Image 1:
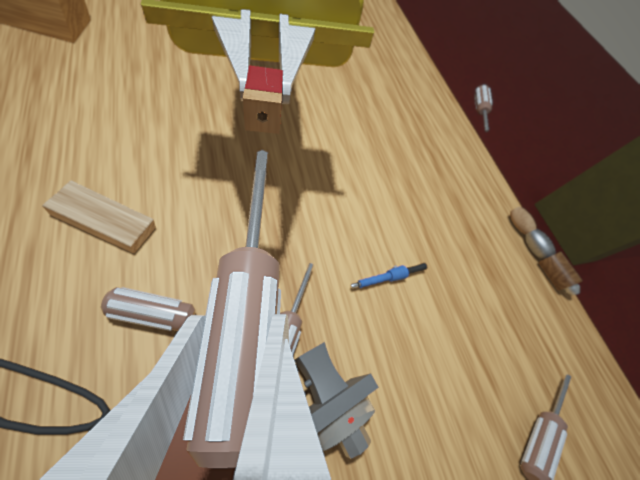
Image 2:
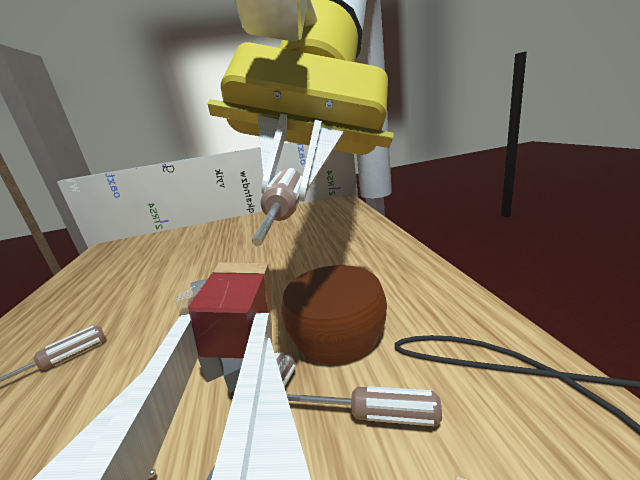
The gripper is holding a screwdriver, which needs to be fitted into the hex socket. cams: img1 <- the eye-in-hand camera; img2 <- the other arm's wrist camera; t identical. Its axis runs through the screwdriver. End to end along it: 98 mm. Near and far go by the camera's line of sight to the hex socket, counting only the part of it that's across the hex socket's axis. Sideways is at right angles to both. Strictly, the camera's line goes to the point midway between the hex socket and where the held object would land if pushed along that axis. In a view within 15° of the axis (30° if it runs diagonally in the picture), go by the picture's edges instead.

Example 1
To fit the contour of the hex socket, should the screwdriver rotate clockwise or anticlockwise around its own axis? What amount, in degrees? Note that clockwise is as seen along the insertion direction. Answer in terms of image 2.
4 deg clockwise

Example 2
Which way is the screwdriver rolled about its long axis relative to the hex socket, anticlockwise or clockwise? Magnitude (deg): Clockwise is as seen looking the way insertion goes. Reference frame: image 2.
4 deg anticlockwise

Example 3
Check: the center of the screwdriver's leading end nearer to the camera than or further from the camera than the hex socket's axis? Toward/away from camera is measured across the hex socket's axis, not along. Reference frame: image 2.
Nearer

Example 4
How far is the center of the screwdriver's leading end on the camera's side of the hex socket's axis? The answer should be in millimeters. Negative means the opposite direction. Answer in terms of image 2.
+2.1

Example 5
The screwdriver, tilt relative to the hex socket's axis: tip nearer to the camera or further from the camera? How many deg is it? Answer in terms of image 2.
0 deg

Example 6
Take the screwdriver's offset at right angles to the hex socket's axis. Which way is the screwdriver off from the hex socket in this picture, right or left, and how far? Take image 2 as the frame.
Left, 3.6 mm
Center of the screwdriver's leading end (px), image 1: x=262, y=153
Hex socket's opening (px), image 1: x=262, y=117
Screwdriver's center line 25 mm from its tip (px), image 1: x=256, y=205
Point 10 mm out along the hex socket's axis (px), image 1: x=260, y=132
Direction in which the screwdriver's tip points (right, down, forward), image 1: [-0.01, -0.86, 0.51]
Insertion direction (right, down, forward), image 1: [-0.01, -0.86, 0.50]
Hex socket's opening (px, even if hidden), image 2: x=246, y=285
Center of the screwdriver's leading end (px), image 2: x=256, y=242
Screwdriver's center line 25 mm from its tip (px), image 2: x=269, y=219
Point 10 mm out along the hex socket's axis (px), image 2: x=253, y=269
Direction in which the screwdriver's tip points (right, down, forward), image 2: [-0.05, 0.42, -0.91]
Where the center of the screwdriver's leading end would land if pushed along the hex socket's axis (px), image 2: x=238, y=275
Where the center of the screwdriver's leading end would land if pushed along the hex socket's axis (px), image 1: x=267, y=110

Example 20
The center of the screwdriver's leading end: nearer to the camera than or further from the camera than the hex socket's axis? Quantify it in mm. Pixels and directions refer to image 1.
3.7 mm nearer

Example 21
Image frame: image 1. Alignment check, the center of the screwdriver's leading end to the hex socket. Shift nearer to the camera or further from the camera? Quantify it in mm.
3.7 mm further
